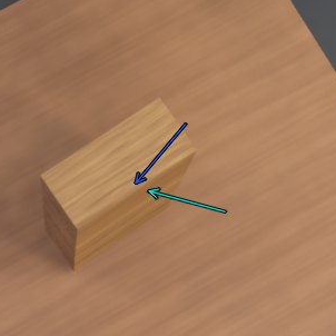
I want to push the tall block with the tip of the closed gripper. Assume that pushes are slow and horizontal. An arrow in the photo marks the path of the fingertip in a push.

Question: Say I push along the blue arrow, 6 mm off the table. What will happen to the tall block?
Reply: It slides along with almost no turn.
